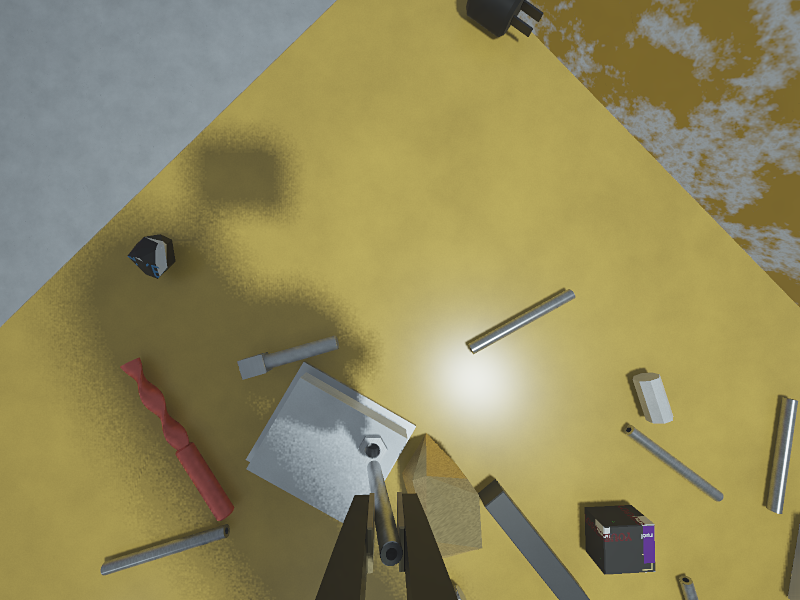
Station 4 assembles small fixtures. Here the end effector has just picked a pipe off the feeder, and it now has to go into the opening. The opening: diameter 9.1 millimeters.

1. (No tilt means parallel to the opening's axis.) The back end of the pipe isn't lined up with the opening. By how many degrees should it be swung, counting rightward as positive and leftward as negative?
-5.6°

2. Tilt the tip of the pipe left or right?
Right

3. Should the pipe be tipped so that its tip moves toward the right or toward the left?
Its tip should move toward the right.

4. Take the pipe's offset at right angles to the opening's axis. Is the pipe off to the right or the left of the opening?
It's off to the right.

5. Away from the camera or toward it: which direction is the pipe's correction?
Toward the camera.

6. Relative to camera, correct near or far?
Near

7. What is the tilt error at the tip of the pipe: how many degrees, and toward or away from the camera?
7.4° away from the camera
